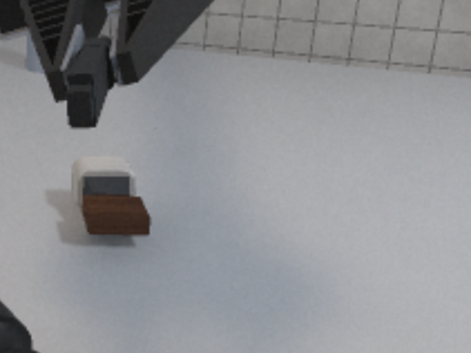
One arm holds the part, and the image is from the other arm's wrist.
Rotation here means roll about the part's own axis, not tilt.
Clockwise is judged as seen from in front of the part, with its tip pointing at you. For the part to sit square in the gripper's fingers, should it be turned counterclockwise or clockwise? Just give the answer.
Counterclockwise

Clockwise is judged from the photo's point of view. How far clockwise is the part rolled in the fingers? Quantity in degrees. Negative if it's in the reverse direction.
11.7
